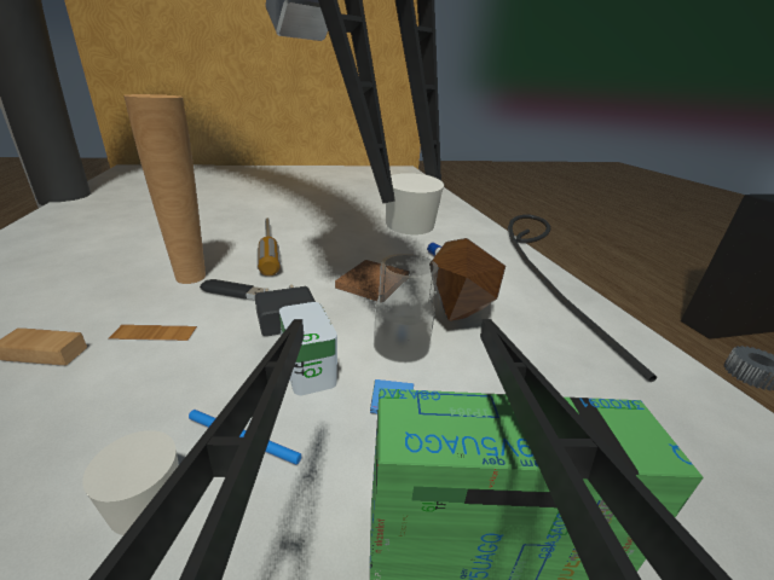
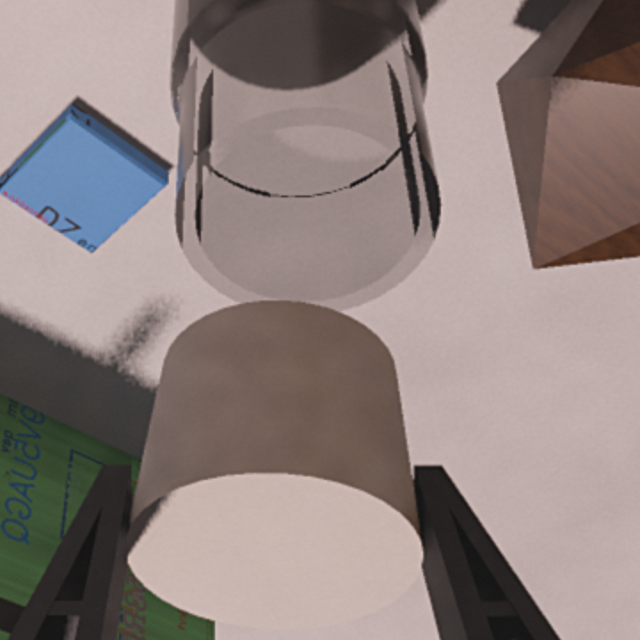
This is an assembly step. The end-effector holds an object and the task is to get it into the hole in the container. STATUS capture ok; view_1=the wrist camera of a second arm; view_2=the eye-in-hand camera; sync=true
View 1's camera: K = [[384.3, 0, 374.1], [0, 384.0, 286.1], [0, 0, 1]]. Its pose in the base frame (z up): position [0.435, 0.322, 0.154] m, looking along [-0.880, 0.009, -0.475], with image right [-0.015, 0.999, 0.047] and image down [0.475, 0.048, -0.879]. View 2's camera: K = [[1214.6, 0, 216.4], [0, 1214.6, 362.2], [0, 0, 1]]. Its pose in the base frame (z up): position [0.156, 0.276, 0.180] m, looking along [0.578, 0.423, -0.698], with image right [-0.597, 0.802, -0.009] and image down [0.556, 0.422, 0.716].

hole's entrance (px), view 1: (409, 265)
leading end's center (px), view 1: (409, 224)
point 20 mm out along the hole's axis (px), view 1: (412, 233)
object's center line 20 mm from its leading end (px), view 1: (413, 188)
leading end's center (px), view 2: (278, 379)
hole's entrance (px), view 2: (307, 219)
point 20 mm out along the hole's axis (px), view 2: (314, 328)
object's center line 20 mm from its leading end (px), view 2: (273, 529)
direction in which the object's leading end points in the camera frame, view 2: [0.06, -0.77, 0.64]
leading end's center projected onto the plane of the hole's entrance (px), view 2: (273, 230)
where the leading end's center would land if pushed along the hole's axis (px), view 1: (405, 267)
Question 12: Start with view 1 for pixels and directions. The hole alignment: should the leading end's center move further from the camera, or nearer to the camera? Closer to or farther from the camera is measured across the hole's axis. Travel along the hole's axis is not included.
further
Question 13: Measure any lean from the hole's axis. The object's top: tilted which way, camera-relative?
Toward the camera.
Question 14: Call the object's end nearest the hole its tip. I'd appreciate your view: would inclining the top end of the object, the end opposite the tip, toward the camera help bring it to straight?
No
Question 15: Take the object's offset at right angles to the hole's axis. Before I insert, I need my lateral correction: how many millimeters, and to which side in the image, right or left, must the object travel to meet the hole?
2 mm, right
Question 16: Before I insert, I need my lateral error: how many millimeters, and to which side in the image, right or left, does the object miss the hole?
2 mm, left
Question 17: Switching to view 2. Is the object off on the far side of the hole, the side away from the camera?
Yes
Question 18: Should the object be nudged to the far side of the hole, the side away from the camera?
No
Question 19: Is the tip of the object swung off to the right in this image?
Yes.
